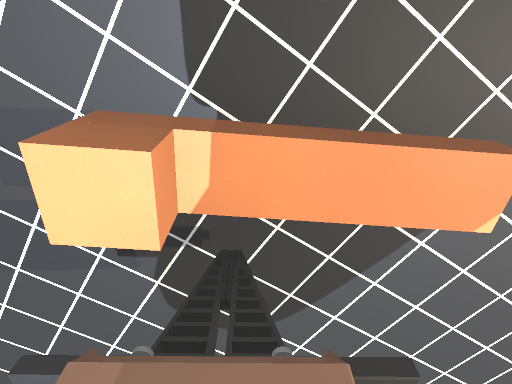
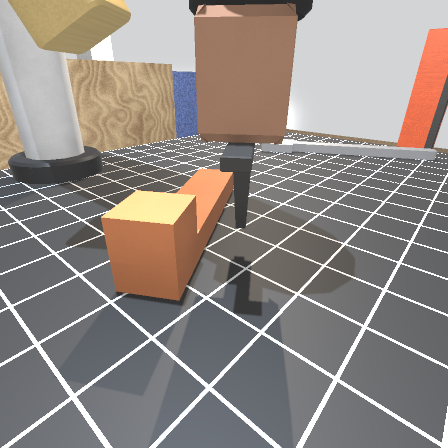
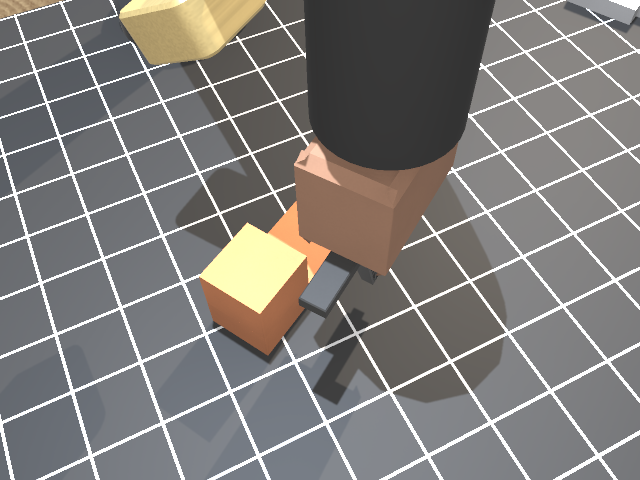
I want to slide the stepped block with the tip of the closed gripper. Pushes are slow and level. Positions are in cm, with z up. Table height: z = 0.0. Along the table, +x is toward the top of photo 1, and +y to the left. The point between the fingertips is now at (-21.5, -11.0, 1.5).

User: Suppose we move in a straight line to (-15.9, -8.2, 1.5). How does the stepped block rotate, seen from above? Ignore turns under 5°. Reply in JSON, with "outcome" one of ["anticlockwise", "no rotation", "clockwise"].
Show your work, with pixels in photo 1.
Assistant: The push goes from (231, 255) to (143, 125).
In photo 1, it goes mostly up.
The center of mass is at (263, 175).
The push's line passes left of the center of mass.
Pushing up, left of the center of mass, turns it clockwise.
Answer: {"outcome": "clockwise"}

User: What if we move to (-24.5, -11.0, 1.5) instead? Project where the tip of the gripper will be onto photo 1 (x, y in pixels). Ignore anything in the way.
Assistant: (233, 303)

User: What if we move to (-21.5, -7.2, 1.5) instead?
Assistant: (144, 255)
